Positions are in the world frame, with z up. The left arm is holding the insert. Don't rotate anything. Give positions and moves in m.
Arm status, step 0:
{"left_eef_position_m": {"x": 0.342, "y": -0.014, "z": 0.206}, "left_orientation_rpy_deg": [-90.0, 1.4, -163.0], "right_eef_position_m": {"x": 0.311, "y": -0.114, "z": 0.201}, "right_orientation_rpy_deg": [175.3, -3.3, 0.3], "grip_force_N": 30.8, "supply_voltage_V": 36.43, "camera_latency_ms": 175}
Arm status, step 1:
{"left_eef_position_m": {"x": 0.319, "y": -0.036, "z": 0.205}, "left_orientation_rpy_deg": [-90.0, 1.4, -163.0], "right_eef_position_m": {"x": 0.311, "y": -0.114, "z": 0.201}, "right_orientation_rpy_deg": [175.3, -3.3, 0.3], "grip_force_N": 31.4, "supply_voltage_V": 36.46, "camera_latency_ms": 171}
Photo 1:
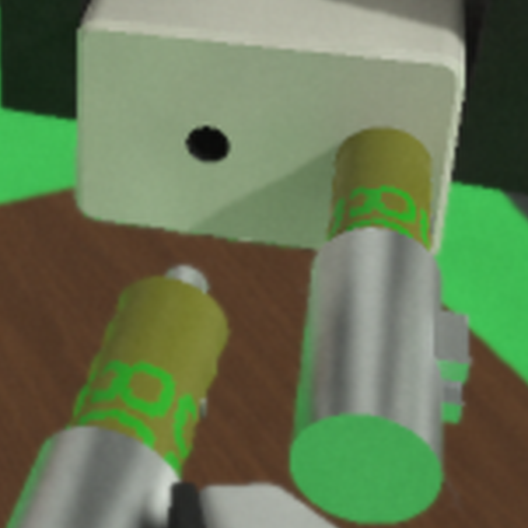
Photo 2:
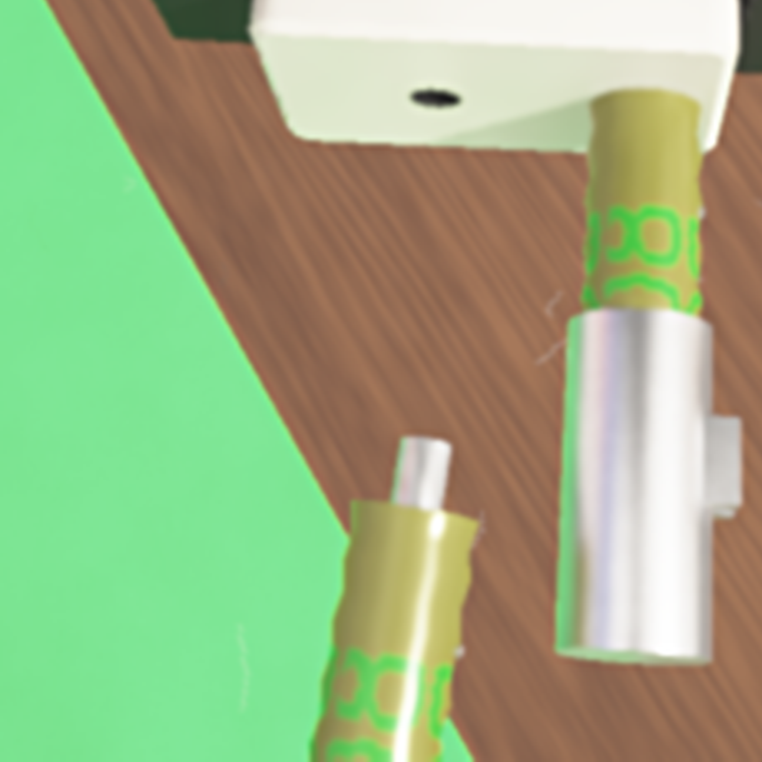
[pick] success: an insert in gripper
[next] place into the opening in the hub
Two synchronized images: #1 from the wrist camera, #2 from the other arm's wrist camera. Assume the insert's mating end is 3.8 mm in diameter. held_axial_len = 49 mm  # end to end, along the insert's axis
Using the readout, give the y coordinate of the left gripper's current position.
-0.036 m
